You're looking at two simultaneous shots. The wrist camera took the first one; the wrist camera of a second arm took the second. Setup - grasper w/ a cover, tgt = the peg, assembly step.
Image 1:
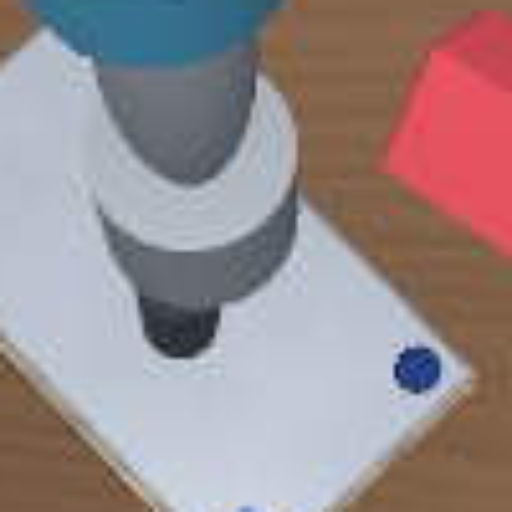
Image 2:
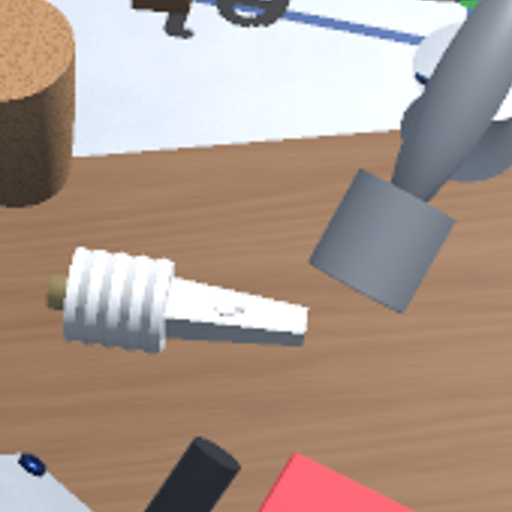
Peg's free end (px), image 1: x=176, y=276
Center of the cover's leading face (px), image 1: x=200, y=216
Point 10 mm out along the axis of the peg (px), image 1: x=174, y=259
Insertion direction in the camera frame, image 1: [0.02, 0.16, 0.99]
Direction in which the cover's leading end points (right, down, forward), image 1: [0.07, 0.28, 0.96]
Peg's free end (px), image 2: x=217, y=453
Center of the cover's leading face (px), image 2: x=355, y=288
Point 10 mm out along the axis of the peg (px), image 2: x=248, y=408
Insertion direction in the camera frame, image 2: [-0.54, 0.81, 0.23]
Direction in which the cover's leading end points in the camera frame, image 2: [-0.47, 0.87, 0.15]
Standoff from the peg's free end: 38.1 mm
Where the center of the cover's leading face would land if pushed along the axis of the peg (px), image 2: x=233, y=463
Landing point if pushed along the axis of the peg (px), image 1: x=202, y=287
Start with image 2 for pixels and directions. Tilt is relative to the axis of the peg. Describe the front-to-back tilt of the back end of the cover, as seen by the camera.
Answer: Leaning away from the camera
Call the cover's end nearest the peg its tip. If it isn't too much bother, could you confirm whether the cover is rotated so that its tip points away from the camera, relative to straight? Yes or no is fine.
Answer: No
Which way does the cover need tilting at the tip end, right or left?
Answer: Left
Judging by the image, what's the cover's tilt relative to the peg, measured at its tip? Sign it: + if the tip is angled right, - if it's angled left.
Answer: 6°
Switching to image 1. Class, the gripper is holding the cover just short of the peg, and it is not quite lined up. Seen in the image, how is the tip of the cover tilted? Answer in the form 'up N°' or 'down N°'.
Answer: down 7°
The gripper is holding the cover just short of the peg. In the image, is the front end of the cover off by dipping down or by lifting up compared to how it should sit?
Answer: down
